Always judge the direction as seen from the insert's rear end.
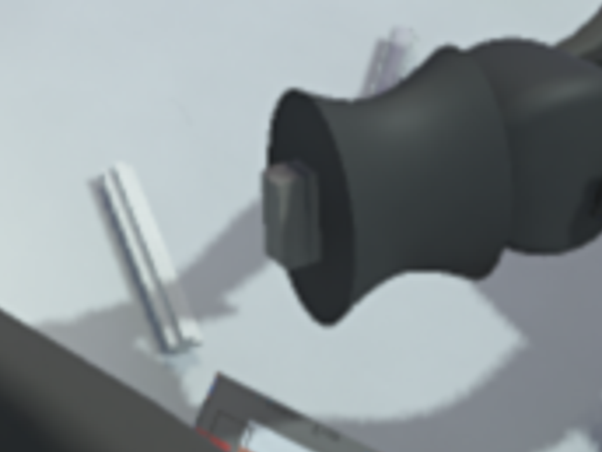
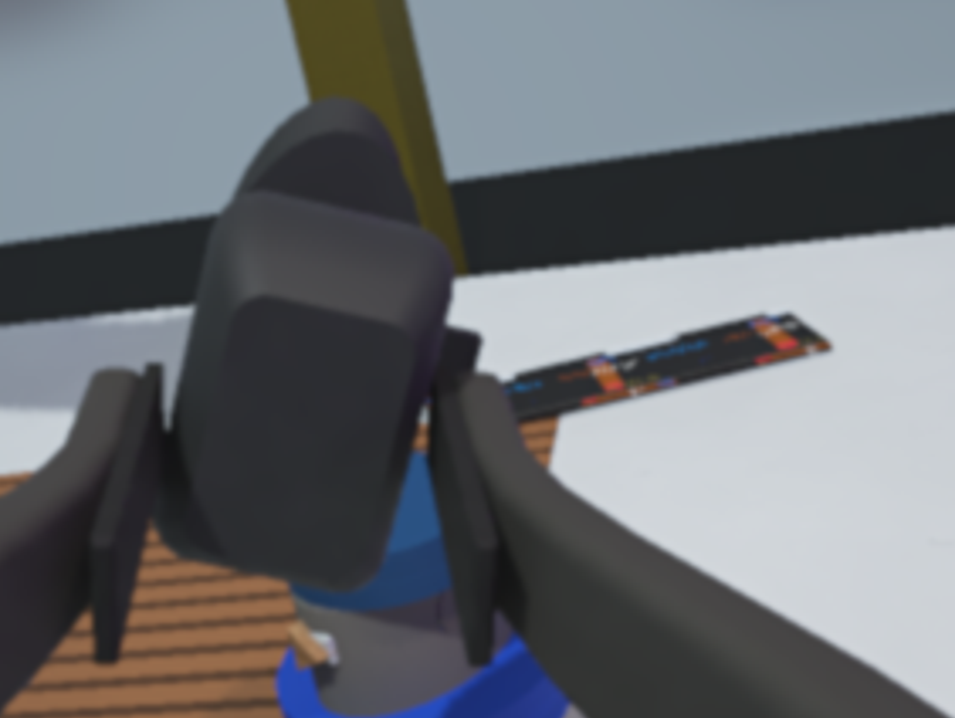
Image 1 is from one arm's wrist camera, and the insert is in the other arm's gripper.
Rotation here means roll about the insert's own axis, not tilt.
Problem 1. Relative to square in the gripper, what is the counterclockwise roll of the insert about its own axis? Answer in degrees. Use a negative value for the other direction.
-12
